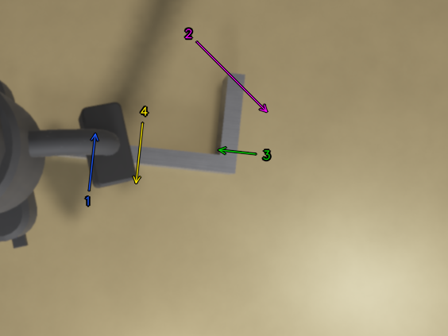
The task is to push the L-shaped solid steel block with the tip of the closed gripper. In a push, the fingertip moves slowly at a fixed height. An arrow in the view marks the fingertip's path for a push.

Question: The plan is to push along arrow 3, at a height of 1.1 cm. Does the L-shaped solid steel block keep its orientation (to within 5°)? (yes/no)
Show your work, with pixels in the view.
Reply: The push goes from (255, 154) to (219, 149).
In the view, it goes mostly left.
The center of mass is at (166, 144).
The push's line passes through the center of mass.
Pushing left, through the center of mass, slides it with almost no turn.
Answer: yes
